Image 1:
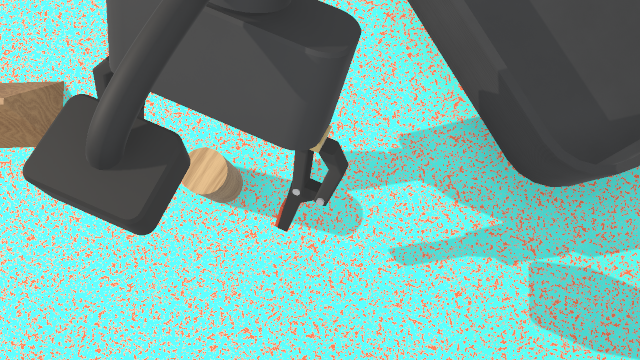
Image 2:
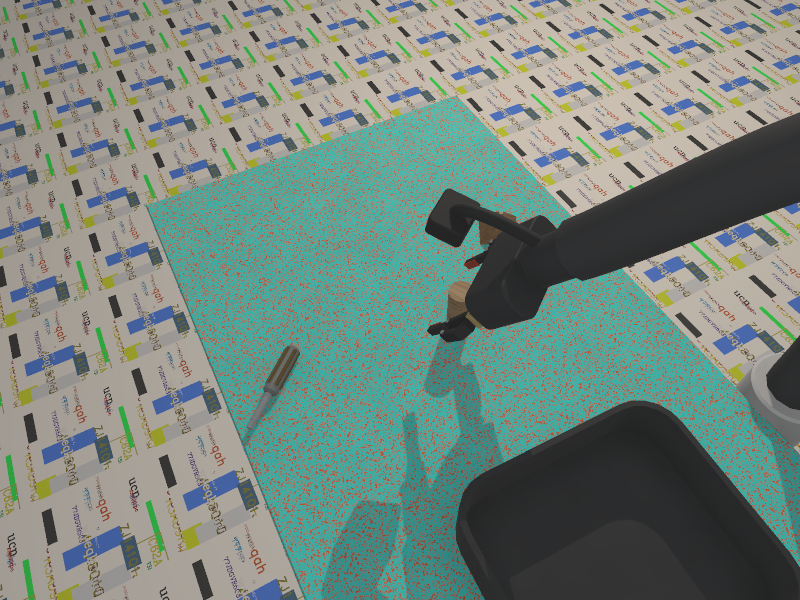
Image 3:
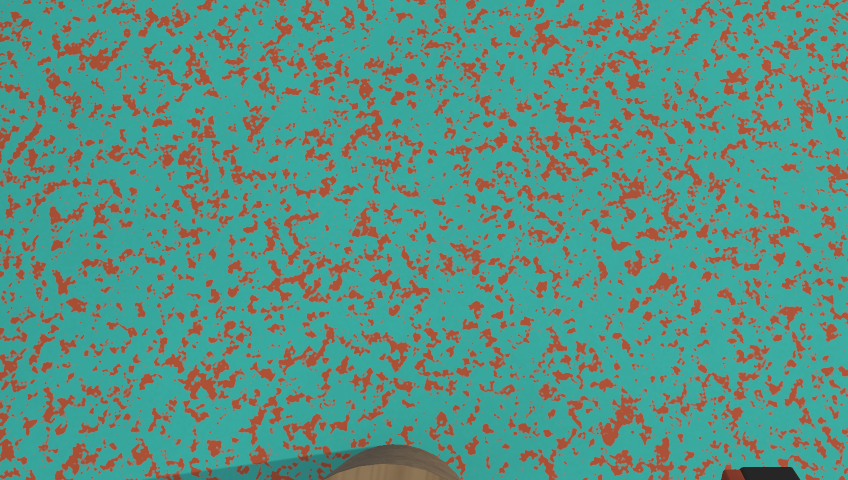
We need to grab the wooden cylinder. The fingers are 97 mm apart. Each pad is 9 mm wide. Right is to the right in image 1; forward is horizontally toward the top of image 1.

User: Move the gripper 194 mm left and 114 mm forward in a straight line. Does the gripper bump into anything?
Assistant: Yes
